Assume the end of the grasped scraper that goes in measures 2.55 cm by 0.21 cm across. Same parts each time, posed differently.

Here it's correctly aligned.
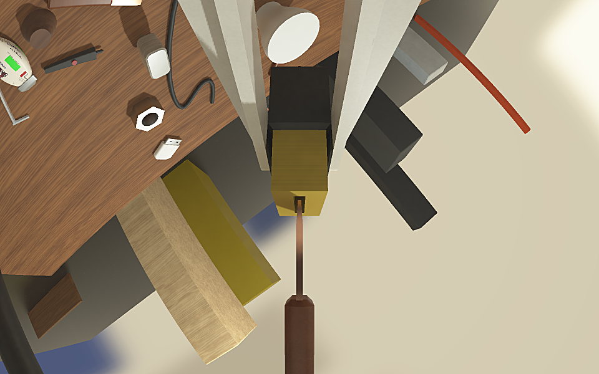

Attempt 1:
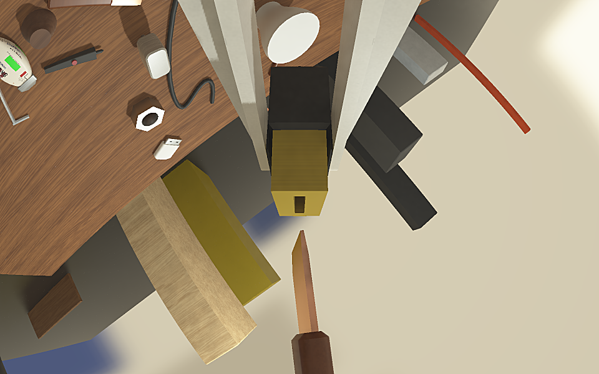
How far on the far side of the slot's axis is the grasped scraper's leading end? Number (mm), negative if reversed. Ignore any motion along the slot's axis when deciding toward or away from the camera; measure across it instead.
-0.1

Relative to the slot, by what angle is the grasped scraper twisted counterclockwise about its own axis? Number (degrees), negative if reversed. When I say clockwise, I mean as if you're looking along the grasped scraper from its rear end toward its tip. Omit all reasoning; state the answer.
-8.4

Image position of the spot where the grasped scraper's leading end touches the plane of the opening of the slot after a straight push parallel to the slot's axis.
(297, 205)

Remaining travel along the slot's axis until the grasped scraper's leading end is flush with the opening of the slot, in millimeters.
13.0 mm

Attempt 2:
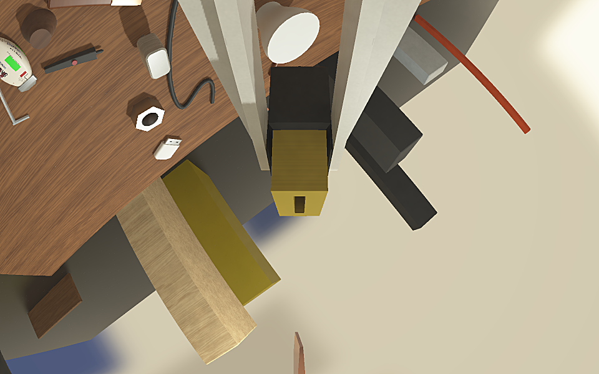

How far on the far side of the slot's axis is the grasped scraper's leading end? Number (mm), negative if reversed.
-2.2

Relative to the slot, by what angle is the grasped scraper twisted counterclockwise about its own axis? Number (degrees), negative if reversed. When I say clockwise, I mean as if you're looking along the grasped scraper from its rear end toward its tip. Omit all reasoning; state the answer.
-4.1

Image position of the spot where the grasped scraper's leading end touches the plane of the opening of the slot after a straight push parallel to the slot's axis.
(298, 204)

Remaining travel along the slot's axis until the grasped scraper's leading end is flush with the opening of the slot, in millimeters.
46.2 mm

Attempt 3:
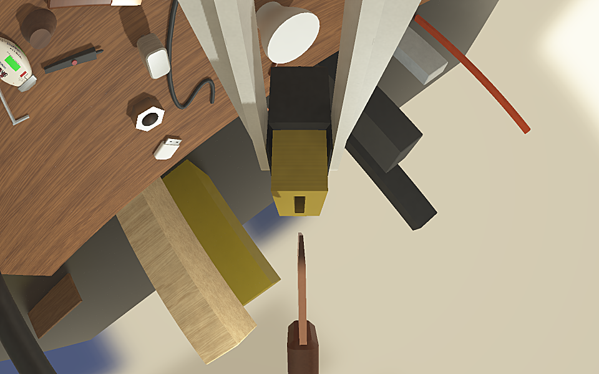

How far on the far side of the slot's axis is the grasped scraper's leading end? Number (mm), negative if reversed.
-11.8

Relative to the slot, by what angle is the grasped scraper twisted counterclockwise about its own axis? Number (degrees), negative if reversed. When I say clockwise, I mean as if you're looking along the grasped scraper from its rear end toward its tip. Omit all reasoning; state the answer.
-0.9

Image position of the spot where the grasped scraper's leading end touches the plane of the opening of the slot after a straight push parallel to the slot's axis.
(300, 197)

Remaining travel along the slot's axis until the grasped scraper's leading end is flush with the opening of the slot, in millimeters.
11.4 mm

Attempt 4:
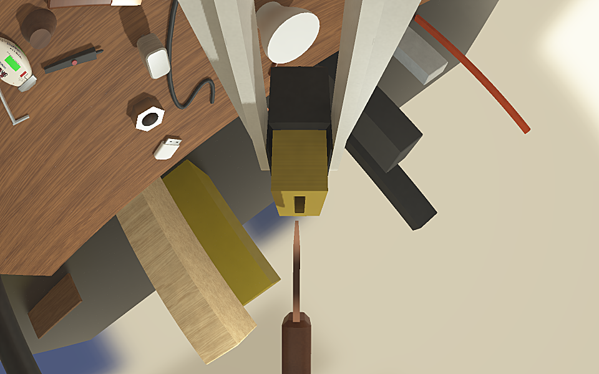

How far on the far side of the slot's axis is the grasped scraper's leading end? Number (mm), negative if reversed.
0.0

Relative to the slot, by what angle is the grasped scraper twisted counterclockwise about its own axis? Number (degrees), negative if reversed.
0.0

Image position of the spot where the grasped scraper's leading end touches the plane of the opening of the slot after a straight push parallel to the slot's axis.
(297, 205)

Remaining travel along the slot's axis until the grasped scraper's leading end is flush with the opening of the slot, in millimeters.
7.4 mm
